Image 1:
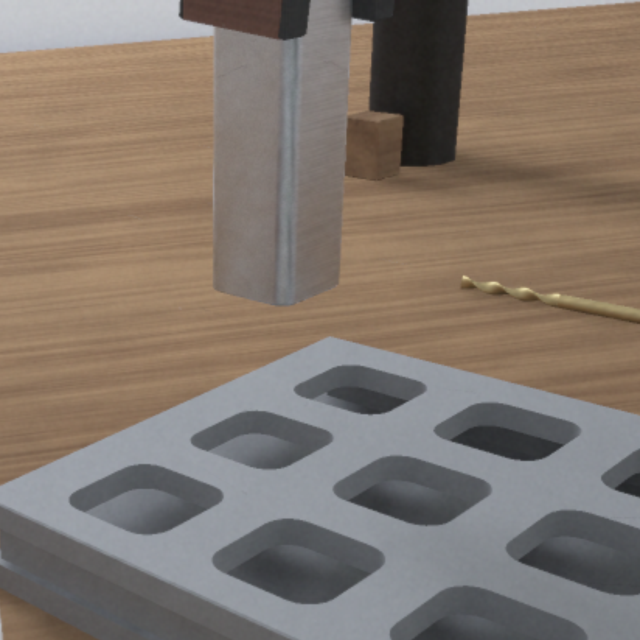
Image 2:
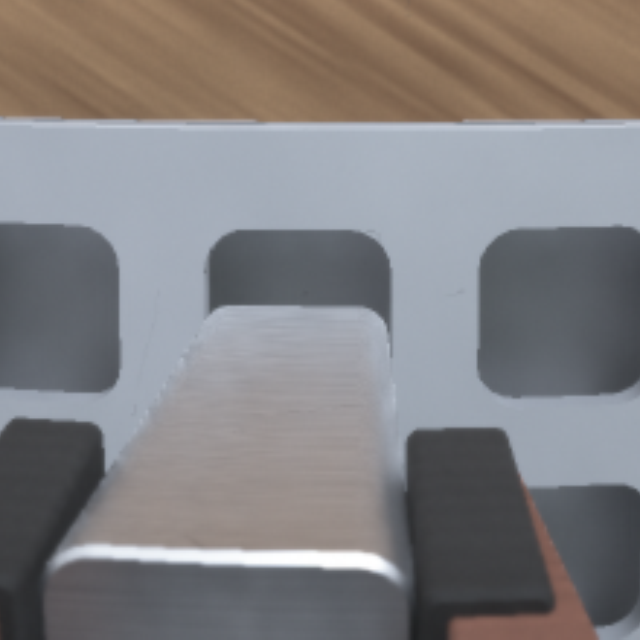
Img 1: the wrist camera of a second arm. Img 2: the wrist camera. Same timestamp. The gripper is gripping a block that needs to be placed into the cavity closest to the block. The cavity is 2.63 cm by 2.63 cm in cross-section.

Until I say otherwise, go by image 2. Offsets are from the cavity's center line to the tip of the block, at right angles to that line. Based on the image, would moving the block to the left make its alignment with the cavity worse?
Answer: No
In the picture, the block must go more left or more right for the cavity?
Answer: More left
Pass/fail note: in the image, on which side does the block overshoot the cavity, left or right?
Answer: Right
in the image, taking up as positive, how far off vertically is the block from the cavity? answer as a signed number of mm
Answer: -1.8 mm
